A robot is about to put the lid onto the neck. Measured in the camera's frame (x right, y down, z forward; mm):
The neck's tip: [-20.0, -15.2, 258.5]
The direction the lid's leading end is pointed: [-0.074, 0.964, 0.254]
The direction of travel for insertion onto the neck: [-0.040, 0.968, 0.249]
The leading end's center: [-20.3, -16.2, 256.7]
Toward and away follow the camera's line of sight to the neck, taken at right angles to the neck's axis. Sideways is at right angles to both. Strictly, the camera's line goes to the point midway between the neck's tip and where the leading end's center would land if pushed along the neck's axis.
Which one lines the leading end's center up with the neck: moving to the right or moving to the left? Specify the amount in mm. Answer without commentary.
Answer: 0.4 mm right
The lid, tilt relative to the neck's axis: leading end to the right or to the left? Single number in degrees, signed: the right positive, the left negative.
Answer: -1.9
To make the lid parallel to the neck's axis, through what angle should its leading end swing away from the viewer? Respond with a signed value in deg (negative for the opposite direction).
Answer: -0.5
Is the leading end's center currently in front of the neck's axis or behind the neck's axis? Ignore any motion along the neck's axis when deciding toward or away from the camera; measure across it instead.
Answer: In front
